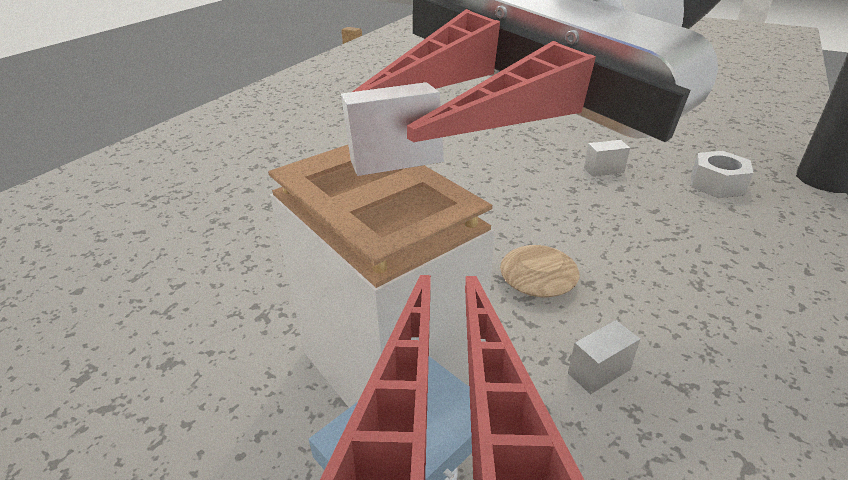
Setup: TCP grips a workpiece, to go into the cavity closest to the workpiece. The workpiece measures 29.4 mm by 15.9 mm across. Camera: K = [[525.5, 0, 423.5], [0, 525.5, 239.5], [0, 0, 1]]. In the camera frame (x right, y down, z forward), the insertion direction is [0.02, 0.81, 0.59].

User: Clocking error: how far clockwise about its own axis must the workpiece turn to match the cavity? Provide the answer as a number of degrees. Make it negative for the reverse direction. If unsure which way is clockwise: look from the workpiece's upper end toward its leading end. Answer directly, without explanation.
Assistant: -24
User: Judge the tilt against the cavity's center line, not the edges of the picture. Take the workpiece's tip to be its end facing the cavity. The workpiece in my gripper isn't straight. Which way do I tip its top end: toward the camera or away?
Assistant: Toward the camera.
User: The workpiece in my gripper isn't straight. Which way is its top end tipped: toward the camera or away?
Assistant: Away from the camera.
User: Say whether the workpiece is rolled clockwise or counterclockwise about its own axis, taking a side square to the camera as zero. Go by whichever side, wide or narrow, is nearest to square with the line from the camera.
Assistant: counterclockwise
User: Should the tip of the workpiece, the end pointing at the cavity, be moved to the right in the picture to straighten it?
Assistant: No
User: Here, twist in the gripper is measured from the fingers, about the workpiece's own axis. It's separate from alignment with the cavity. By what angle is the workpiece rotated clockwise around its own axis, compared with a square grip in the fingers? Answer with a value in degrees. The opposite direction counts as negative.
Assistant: 29
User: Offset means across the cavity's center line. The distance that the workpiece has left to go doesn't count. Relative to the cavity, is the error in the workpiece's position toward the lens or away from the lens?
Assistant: Toward the lens
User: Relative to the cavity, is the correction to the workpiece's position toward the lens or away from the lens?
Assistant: Away from the lens
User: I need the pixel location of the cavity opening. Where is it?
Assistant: (404, 207)
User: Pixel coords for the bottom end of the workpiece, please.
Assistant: (396, 161)
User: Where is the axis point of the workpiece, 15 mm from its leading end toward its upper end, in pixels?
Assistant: (391, 118)
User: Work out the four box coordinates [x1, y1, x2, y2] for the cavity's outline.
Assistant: [349, 181, 457, 237]
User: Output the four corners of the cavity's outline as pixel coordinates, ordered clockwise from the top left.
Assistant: (349, 211), (422, 181), (457, 203), (382, 237)
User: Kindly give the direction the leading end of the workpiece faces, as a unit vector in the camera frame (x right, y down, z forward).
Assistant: [0.07, 0.88, 0.48]
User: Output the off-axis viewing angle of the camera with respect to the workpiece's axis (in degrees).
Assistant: 70
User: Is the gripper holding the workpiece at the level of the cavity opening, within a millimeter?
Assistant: no
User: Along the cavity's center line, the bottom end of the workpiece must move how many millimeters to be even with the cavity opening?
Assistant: 22.0 mm
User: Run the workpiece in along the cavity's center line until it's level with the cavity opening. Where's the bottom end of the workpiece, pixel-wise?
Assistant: (399, 215)
